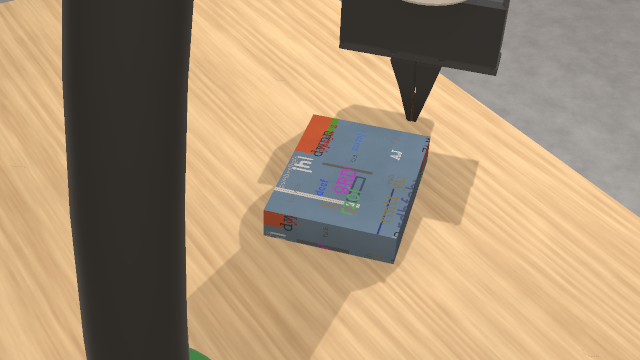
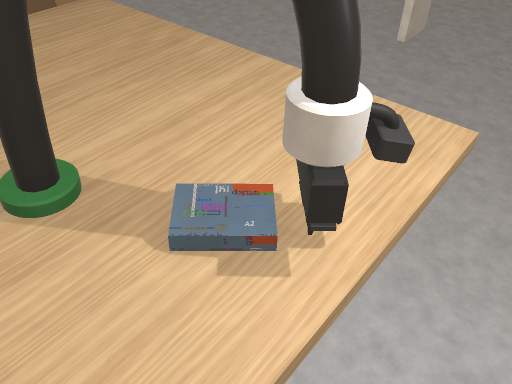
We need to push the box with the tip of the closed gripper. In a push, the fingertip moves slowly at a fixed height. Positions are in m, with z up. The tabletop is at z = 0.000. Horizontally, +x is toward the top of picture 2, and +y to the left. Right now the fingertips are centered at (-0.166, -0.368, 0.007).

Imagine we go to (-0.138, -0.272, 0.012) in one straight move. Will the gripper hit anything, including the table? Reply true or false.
true
